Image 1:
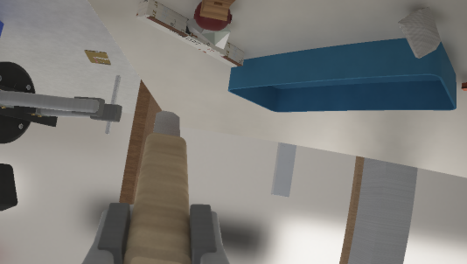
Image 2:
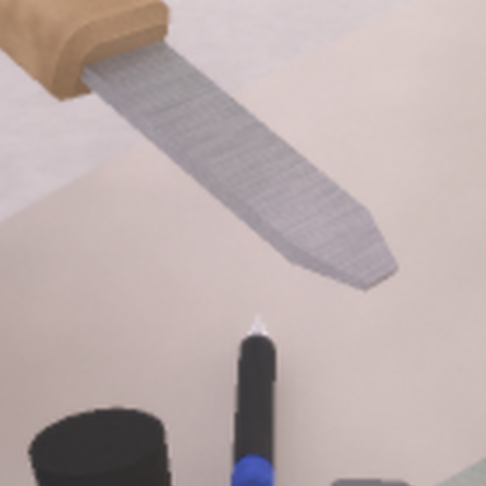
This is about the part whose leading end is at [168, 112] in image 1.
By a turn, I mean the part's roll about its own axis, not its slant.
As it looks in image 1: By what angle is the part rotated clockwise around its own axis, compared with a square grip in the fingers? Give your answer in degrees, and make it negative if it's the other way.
10
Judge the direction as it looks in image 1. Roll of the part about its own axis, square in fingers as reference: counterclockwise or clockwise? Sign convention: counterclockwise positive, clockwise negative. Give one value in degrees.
-10
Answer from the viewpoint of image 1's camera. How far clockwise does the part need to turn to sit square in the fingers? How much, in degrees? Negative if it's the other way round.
-10
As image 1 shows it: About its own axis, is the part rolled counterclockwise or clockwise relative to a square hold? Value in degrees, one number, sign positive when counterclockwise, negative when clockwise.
-10
